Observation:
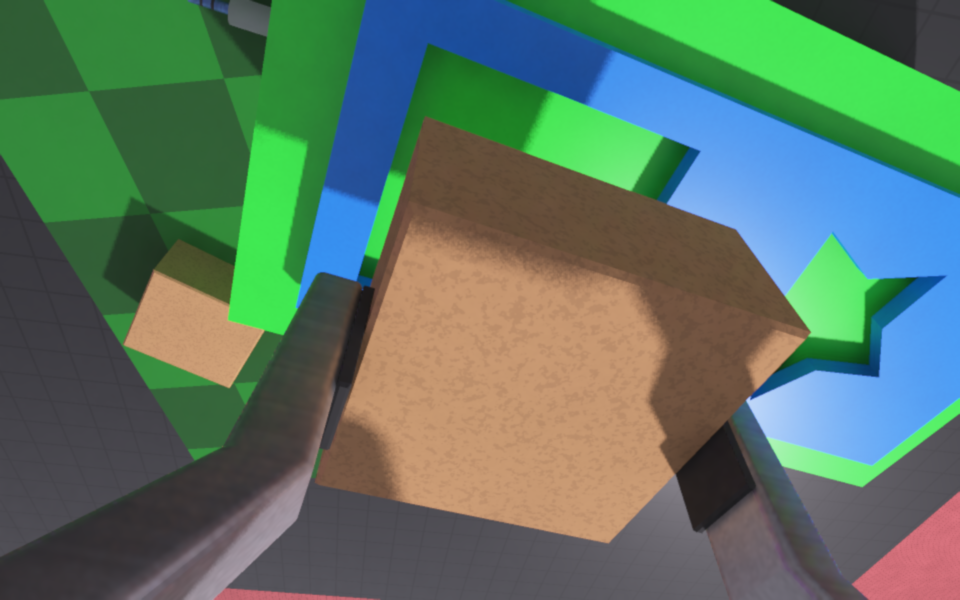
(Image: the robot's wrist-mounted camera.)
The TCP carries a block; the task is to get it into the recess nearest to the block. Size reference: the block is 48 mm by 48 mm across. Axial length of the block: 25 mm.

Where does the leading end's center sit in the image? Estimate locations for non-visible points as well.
(522,302)

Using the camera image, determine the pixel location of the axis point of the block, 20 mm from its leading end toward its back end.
(532,392)

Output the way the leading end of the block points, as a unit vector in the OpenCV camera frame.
[-0.01, -0.61, 0.79]

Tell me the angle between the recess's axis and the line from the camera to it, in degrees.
29.8 degrees

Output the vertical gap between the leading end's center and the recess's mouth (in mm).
26.1 mm

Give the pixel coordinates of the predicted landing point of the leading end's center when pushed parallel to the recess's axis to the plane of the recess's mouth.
(513,223)

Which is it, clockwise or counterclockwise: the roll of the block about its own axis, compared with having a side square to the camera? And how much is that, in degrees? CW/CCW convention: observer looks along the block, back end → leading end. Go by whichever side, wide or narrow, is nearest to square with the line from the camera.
Clockwise, 28.5 degrees

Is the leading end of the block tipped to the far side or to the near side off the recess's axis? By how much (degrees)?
Near side, 0.2 degrees

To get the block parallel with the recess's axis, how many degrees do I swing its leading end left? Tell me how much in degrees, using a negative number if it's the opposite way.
-0.3

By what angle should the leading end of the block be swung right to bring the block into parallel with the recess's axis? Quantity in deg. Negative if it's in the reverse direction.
0.3

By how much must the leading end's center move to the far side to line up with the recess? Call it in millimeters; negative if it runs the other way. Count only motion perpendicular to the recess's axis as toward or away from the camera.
0.3
